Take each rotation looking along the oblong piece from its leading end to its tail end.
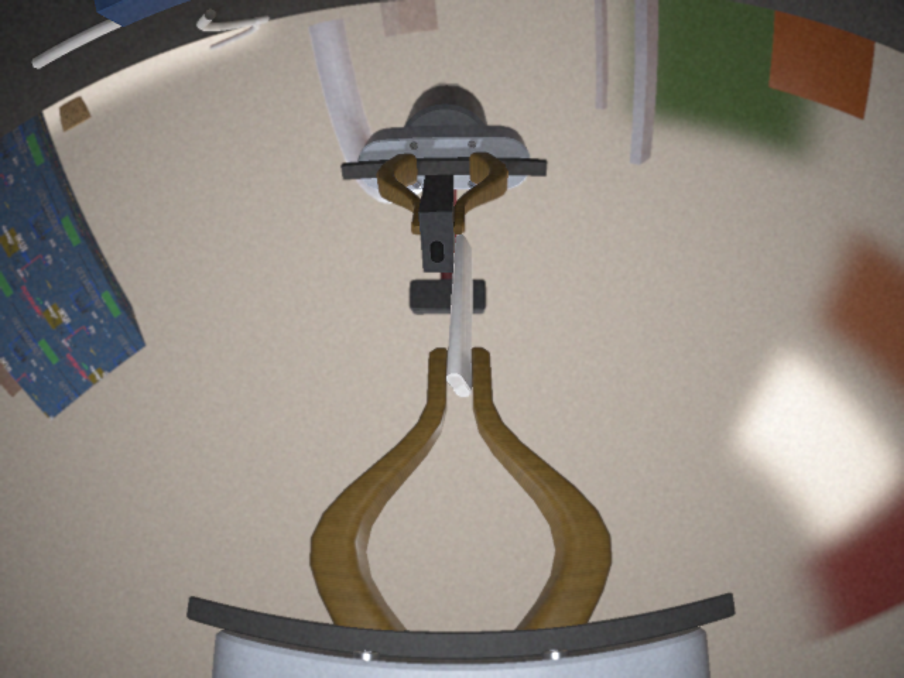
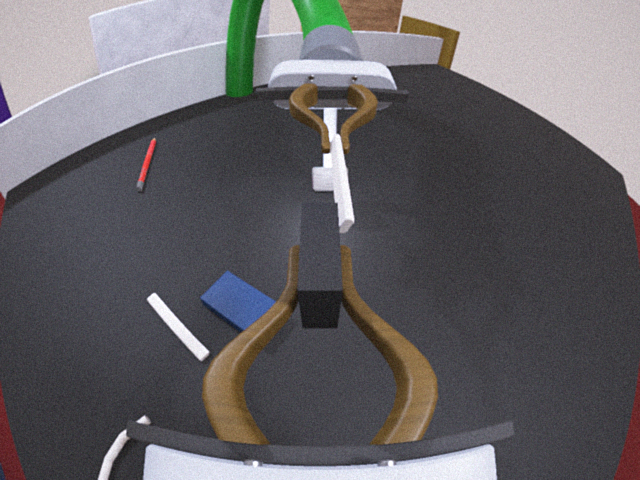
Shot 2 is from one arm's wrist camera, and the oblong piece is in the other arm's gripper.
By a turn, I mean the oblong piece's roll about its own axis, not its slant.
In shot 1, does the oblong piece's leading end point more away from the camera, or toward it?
Away
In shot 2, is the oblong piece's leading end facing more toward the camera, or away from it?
Toward
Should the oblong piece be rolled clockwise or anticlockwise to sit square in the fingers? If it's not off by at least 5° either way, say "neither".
Anticlockwise
